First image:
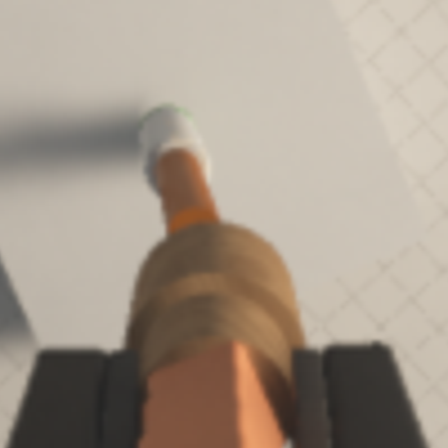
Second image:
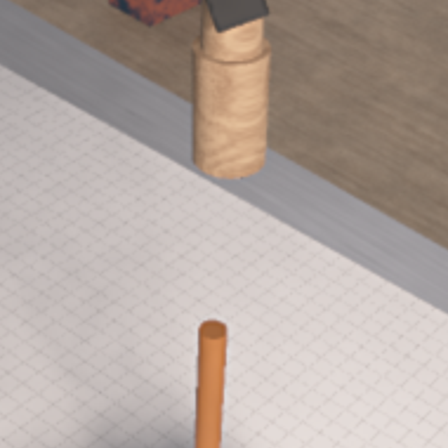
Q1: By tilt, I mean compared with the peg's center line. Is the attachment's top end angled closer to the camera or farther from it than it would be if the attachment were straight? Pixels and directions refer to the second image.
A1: It's angled farther from the camera.
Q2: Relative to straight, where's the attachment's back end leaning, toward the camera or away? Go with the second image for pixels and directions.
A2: It's leaning away from the camera.
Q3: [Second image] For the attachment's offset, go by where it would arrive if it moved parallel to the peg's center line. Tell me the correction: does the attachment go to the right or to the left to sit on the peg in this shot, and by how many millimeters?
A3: To the left, 1 millimeter
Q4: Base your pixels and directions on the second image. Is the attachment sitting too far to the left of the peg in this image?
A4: No
